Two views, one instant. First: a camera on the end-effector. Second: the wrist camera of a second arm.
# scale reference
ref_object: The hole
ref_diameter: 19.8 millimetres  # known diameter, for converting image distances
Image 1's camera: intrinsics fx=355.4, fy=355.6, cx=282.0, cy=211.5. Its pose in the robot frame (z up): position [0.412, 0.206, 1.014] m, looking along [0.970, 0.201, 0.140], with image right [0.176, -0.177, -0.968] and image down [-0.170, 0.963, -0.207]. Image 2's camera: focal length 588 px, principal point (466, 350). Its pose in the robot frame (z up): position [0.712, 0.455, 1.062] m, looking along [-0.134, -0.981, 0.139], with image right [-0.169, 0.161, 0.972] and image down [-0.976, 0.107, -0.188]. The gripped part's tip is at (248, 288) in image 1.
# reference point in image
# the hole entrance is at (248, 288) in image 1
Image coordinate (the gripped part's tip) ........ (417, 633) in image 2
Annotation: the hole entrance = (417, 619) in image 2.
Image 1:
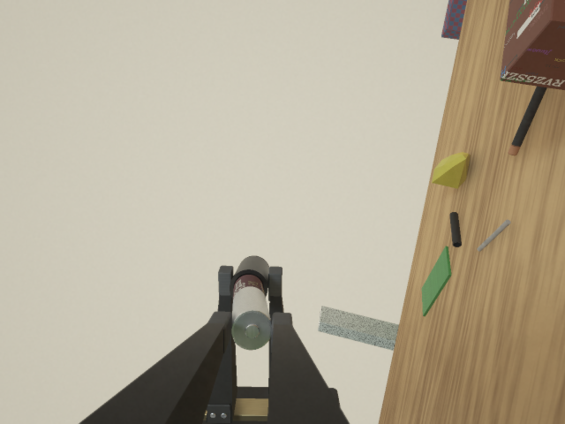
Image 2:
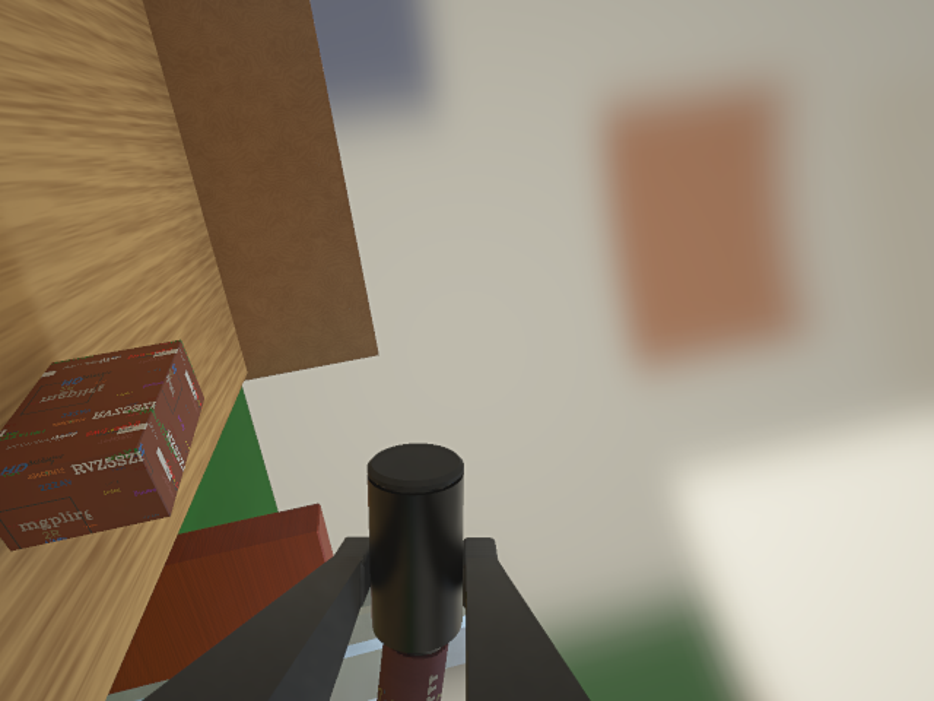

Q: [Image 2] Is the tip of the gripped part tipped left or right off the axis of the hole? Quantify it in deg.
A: Right, 7°
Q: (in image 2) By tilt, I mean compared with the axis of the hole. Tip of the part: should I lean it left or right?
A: Left.
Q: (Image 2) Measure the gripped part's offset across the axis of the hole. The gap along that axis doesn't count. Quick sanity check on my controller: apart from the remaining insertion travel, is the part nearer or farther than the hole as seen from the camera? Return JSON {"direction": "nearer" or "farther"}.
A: {"direction": "farther"}
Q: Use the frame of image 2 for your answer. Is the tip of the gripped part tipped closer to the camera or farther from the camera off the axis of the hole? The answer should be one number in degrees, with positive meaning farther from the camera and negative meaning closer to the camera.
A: -1
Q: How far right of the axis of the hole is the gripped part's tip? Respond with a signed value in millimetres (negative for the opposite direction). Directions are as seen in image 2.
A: -0.2
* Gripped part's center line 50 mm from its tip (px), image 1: (250, 318)
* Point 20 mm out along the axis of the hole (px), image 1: (245, 298)
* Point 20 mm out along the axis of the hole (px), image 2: (418, 680)
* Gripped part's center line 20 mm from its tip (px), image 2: (409, 692)
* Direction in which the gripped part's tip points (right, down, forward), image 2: [0.13, -0.96, -0.24]
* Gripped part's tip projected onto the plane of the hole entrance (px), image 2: (416, 616)
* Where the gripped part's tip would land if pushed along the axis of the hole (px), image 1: (249, 286)
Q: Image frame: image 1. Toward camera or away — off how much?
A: 1.3 mm toward the camera.
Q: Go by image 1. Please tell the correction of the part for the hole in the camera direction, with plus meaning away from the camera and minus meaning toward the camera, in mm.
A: +1.3 mm
